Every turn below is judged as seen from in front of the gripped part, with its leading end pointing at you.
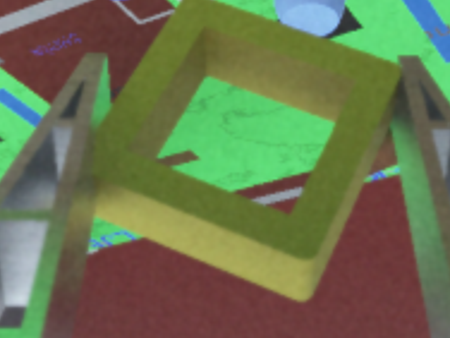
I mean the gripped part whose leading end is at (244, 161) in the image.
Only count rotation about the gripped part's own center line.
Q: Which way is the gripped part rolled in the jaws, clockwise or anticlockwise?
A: Anticlockwise

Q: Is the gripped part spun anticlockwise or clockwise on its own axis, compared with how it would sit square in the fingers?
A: Anticlockwise
